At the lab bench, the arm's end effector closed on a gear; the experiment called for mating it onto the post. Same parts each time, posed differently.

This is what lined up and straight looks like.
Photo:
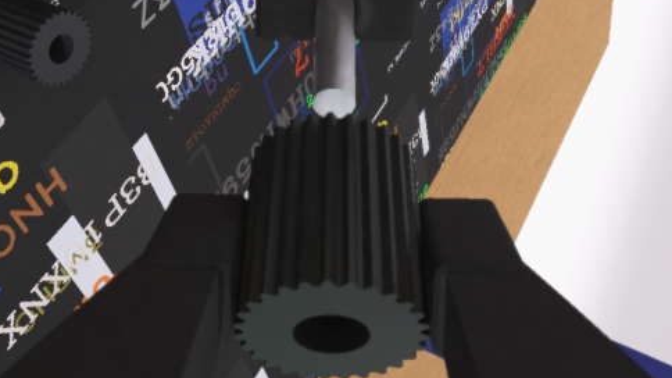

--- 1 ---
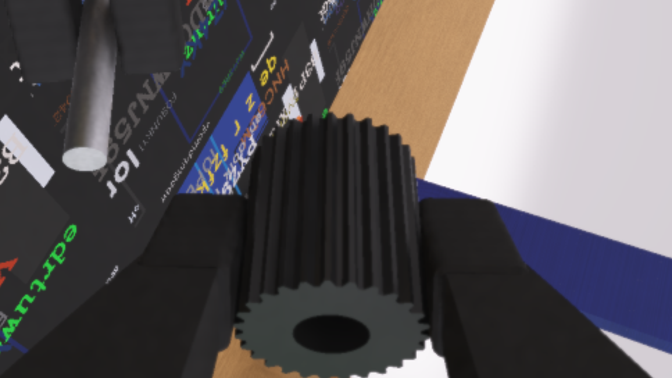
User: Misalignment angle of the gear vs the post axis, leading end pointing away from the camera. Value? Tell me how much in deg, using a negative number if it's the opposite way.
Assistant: +6

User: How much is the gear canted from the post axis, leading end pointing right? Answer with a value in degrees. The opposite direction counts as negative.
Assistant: +8

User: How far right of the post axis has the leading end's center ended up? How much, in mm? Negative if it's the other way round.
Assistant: +31.1

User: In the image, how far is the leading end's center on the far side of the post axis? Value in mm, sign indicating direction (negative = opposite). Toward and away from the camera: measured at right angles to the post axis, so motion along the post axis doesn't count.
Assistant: -9.6

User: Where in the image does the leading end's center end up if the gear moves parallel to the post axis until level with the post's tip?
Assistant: x=325, y=111

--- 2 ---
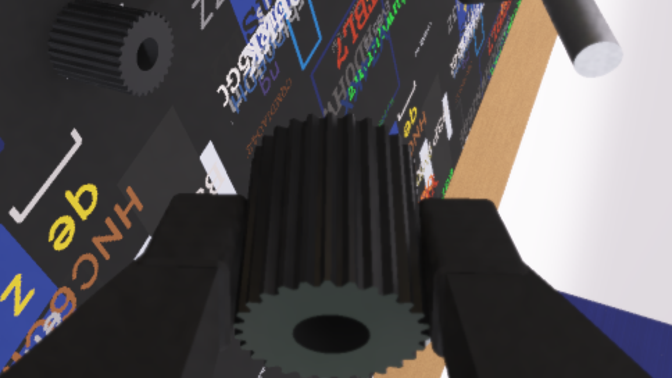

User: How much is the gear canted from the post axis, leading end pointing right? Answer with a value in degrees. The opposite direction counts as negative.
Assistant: +6

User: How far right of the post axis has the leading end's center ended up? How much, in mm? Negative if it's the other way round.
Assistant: -33.4

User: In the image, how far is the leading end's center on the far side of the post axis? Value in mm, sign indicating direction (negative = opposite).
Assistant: +2.3

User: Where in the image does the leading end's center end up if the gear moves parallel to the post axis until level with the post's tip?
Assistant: x=330, y=148

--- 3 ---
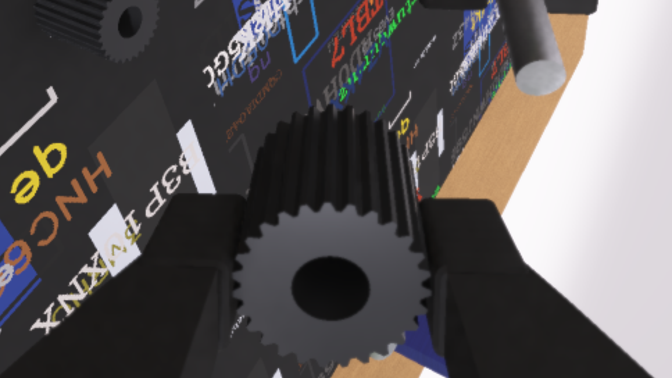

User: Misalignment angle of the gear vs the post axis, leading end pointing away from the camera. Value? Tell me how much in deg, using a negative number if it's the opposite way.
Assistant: +20

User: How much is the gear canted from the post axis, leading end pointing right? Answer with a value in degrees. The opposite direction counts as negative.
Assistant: -3

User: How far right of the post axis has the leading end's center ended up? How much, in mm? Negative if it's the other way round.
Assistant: -25.7

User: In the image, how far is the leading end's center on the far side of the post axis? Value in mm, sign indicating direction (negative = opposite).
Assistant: +9.7

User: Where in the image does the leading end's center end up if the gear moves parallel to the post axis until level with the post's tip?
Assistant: x=333, y=153

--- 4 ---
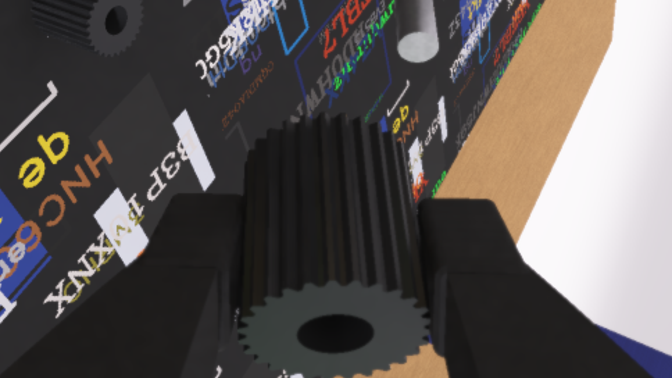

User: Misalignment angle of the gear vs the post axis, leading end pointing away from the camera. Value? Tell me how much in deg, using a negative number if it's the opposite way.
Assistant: 0

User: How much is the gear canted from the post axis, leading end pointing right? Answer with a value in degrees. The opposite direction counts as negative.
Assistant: -3

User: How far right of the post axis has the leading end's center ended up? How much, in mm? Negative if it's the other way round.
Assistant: -12.5

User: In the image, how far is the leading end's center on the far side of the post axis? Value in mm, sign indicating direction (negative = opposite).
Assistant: +0.1

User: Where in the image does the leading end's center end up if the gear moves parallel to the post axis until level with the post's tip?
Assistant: x=328, y=51

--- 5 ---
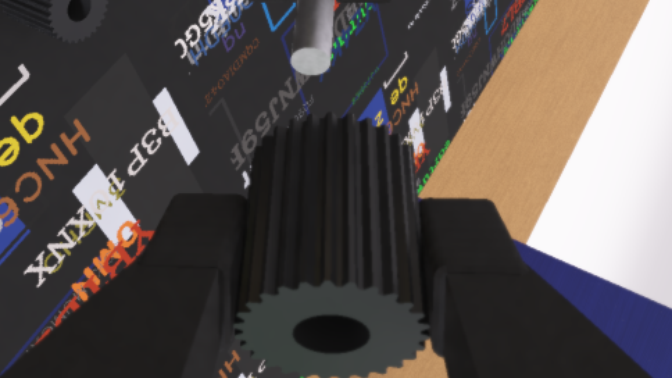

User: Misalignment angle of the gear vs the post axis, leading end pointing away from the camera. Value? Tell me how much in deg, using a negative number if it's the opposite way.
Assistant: +3

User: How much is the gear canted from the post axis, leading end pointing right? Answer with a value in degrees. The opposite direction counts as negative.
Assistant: -2

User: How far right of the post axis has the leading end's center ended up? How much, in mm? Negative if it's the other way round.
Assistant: +4.0

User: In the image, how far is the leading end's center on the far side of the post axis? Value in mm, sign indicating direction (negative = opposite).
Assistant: -3.0

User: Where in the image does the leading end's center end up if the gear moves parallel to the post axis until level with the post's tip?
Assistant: x=339, y=49

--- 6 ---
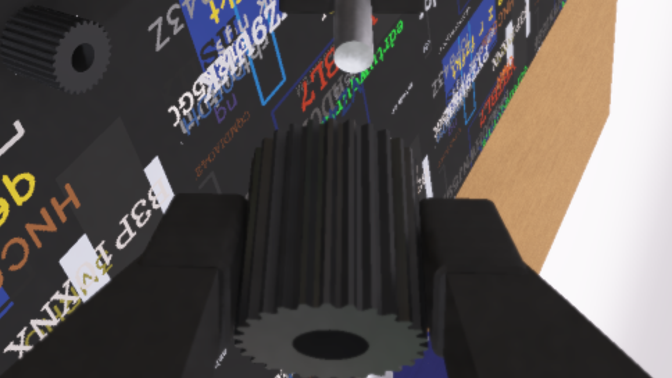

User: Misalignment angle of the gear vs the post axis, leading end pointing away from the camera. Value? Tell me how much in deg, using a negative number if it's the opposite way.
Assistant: -11

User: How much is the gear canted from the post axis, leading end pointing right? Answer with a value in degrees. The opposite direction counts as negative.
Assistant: +1

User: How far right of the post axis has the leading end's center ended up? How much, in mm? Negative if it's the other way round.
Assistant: -2.7

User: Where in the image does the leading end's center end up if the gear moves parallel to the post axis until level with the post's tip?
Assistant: x=335, y=57
